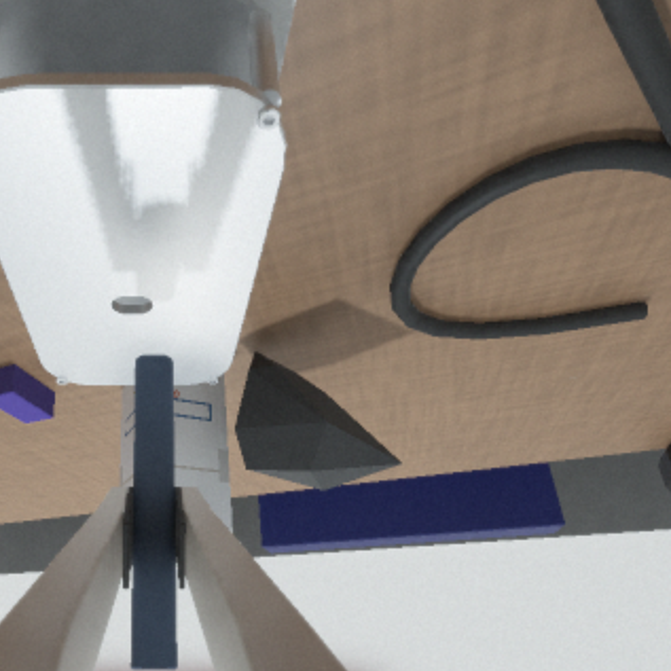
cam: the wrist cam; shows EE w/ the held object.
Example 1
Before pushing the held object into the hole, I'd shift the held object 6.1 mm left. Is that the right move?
Yes. It's already straight, so go ahead.
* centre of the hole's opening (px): (132, 305)
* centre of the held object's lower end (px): (154, 360)
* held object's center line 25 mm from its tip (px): (154, 447)
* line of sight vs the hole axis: 54.3°
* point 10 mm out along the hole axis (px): (131, 336)
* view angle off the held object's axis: 59.9°
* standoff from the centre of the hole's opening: 17.5 mm
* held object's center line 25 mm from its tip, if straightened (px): (154, 447)
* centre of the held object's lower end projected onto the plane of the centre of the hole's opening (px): (154, 305)
